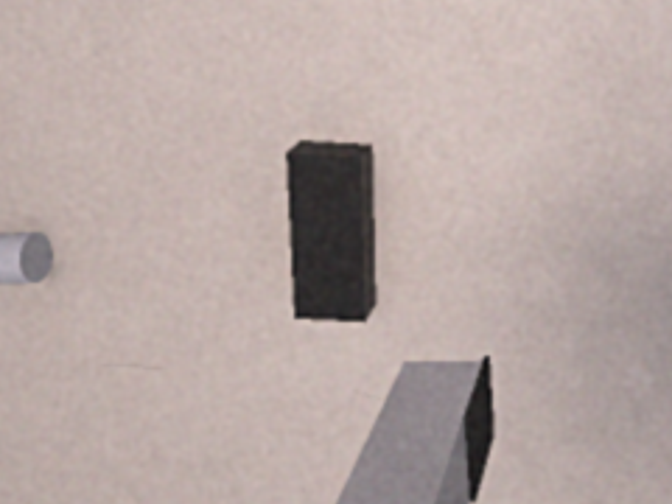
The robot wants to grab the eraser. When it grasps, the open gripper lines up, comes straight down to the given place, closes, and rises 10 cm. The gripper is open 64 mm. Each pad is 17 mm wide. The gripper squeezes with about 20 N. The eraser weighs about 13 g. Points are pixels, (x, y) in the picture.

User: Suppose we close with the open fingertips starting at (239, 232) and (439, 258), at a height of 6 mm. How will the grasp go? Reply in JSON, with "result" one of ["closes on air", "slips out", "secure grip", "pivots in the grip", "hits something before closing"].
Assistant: {"result": "secure grip"}
